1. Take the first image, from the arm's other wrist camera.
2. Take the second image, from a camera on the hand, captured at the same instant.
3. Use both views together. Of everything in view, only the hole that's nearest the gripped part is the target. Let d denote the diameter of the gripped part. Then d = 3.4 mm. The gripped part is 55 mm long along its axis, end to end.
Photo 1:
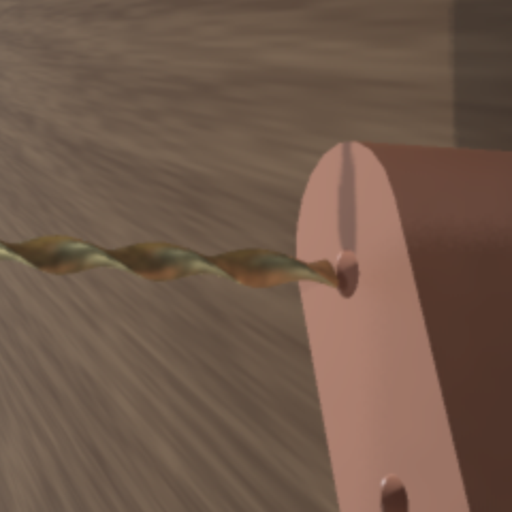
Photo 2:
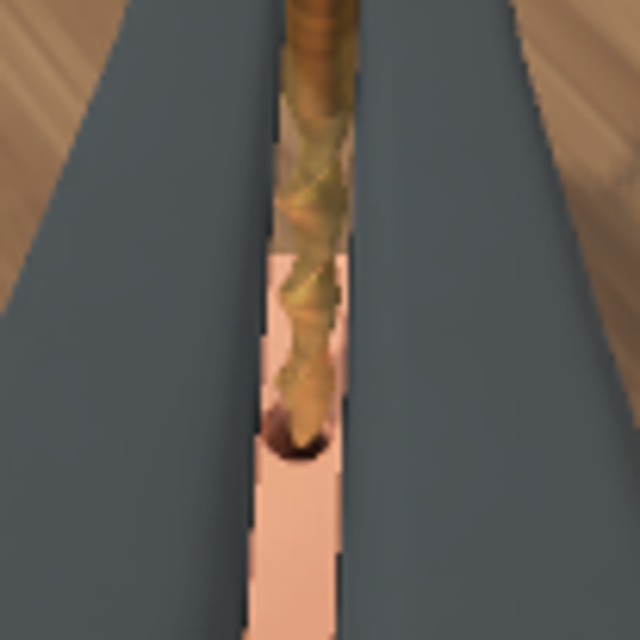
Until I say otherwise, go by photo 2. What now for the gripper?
It's lined up and straight, so push it straight in.
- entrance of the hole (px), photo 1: (346, 273)
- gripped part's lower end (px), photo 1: (330, 273)
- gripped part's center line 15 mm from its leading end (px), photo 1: (156, 261)
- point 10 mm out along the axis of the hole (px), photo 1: (231, 265)
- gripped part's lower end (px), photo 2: (301, 418)
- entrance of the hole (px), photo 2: (298, 427)
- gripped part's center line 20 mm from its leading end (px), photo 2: (311, 215)
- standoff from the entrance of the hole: 1.5 mm
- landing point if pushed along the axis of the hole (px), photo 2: (300, 432)
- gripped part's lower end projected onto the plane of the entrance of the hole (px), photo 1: (348, 274)
